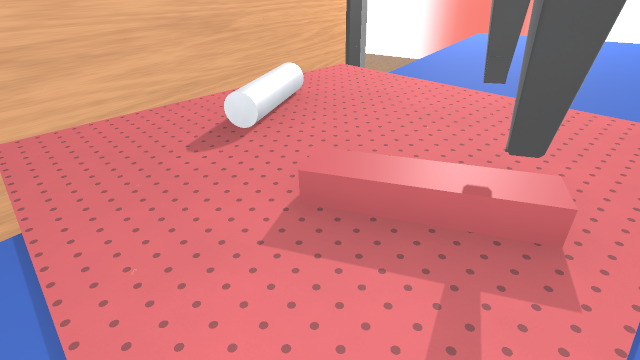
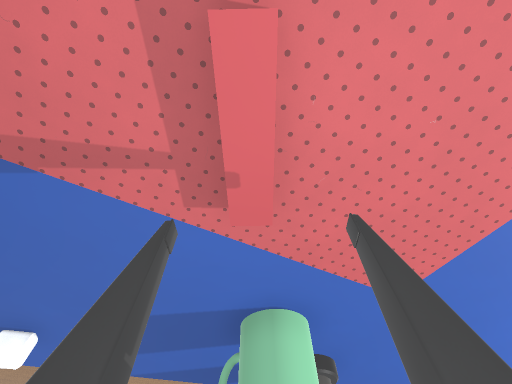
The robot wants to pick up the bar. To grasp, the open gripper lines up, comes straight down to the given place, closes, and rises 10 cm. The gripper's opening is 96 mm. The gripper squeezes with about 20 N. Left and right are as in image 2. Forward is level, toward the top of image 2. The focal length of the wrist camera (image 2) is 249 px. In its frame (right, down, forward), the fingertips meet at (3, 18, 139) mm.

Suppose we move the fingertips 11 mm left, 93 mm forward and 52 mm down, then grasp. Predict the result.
It's held firmly, and lifts cleanly.

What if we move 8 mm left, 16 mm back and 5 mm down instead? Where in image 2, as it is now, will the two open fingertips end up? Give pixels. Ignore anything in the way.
(169, 239) and (326, 234)

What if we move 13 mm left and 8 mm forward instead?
(148, 216) and (325, 210)

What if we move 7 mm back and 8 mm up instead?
(174, 245) and (349, 239)

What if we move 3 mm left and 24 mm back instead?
(178, 254) and (334, 249)

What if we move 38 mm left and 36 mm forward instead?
(81, 172) and (282, 164)

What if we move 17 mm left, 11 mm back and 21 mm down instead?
(161, 215) and (308, 210)

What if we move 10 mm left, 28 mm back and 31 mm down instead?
(180, 225) and (312, 220)
